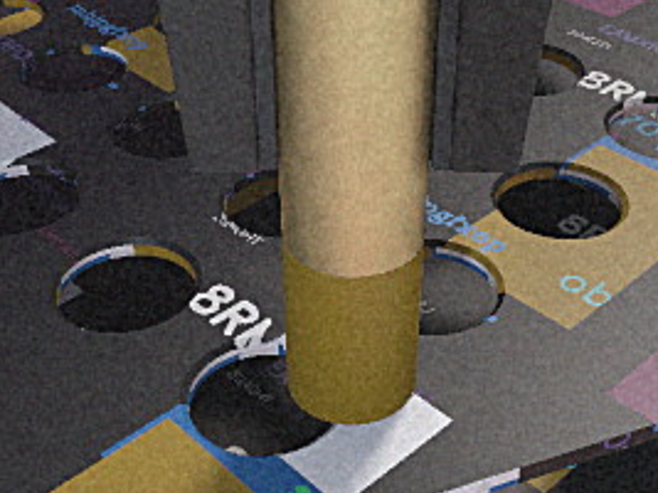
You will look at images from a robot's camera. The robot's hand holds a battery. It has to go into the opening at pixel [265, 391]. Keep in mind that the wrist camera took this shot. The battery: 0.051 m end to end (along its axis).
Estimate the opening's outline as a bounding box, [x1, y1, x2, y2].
[186, 339, 343, 450]
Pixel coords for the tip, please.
(351, 379)
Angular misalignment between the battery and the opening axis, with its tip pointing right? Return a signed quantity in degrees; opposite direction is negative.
-1
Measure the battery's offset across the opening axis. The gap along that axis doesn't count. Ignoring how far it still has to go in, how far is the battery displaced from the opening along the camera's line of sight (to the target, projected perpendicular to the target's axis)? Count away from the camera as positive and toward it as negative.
+1.1 mm
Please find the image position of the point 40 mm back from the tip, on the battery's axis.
(354, 58)
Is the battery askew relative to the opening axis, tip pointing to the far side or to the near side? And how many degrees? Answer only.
0 degrees
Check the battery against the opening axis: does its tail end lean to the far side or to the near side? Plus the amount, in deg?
0 degrees
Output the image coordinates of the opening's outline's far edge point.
(266, 338)
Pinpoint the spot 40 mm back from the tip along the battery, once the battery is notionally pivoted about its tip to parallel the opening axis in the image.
(350, 59)
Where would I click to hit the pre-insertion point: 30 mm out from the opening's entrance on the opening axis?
(250, 163)
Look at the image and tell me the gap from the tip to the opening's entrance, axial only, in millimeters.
0.2 mm
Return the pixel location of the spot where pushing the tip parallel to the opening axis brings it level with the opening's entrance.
(351, 381)
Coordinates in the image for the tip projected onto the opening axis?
(265, 390)
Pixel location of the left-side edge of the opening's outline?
(187, 394)
